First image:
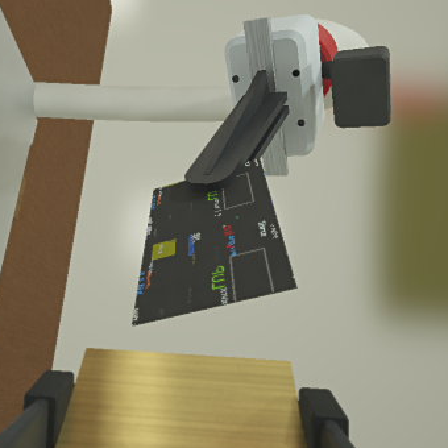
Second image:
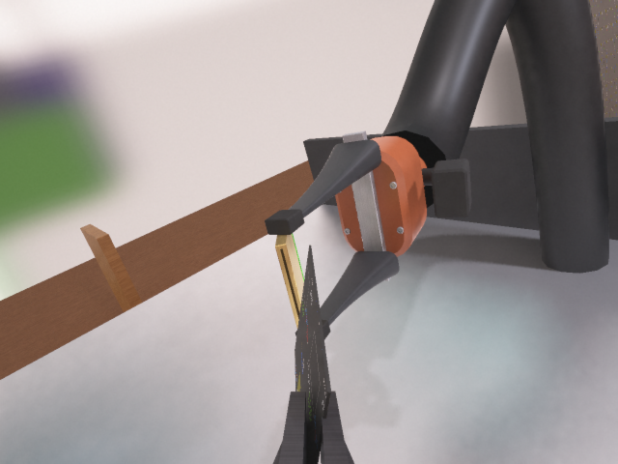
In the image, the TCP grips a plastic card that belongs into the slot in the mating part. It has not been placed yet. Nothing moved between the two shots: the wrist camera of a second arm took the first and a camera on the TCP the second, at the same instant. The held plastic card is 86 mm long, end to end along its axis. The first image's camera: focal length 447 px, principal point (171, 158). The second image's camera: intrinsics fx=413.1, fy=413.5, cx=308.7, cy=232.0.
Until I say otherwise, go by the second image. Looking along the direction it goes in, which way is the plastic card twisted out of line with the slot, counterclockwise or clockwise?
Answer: It's twisted 20° clockwise out of line.
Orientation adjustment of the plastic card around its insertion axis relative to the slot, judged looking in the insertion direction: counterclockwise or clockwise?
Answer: counterclockwise
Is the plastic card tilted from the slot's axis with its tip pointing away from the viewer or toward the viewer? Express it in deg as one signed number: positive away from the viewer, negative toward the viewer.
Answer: -1
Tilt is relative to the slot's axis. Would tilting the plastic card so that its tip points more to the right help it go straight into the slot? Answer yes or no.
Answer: yes
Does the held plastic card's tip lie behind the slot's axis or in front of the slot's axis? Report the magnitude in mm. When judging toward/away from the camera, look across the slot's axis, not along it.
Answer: in front, 8.2 mm
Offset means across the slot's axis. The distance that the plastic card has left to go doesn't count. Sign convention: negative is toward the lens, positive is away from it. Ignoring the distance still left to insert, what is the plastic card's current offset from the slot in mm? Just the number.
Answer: -8.2
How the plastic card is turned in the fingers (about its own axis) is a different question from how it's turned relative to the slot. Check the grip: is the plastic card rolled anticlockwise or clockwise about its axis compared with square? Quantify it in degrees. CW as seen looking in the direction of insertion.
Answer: clockwise, 8°
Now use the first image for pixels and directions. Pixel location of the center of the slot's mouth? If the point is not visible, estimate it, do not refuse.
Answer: (186, 359)
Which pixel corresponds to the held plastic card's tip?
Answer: (211, 307)
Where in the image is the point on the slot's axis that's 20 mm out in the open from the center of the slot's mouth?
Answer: (189, 309)
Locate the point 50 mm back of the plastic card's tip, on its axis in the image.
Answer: (207, 216)
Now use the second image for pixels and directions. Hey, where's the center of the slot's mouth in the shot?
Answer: (294, 299)
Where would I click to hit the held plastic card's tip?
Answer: (302, 300)
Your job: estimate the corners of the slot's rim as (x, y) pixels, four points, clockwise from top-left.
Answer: (280, 251), (283, 250), (307, 343), (305, 343)
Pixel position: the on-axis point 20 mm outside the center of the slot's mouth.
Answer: (293, 321)
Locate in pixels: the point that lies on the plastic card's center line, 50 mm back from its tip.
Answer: (307, 377)
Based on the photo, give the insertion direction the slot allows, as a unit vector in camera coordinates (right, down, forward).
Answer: [-0.02, -0.34, 0.94]
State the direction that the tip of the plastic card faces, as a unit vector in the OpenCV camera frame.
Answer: [-0.05, -0.36, 0.93]
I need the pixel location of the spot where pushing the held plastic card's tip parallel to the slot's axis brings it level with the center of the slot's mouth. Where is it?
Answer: (302, 284)
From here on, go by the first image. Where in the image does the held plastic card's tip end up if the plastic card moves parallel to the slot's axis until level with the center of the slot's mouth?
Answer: (211, 347)
